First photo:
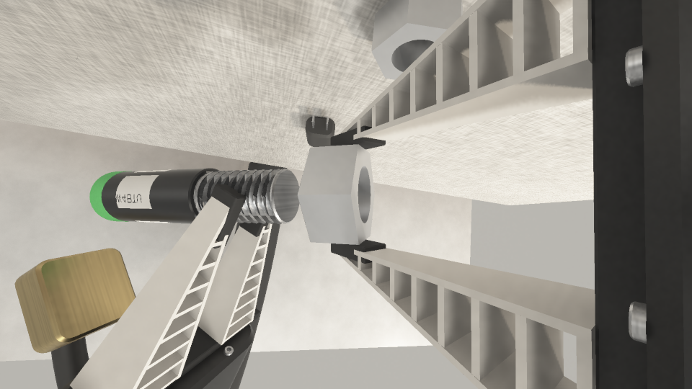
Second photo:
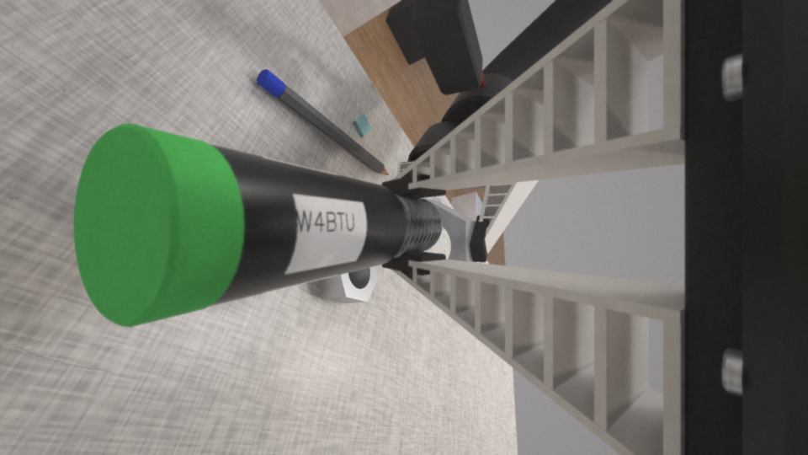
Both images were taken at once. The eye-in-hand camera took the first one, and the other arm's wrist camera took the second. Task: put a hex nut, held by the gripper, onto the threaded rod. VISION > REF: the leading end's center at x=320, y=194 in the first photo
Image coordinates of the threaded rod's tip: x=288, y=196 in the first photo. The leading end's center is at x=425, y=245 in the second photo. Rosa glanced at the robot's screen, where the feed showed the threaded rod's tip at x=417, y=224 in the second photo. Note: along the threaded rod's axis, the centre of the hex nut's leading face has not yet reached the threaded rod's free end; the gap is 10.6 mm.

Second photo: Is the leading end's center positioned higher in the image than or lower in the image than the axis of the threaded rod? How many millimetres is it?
lower, 9.6 mm

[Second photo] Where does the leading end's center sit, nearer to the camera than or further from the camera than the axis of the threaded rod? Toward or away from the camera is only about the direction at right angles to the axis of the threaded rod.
further

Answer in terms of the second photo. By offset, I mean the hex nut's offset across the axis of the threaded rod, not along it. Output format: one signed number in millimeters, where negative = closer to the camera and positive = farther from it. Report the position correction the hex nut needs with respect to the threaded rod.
-1.3

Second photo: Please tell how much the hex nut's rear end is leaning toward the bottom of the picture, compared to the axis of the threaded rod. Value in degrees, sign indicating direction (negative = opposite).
0

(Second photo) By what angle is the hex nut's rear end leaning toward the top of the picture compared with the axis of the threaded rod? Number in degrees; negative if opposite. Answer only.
0
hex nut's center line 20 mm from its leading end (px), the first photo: x=364, y=194
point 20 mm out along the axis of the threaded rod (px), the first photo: x=332, y=196
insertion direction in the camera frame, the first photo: [-0.96, 0.01, 0.29]
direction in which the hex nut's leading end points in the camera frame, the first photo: [-0.96, 0.01, 0.29]
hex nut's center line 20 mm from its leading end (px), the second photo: x=439, y=243
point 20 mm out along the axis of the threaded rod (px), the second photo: x=433, y=224
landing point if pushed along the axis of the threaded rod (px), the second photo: x=416, y=247
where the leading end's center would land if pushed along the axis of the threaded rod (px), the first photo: x=298, y=194
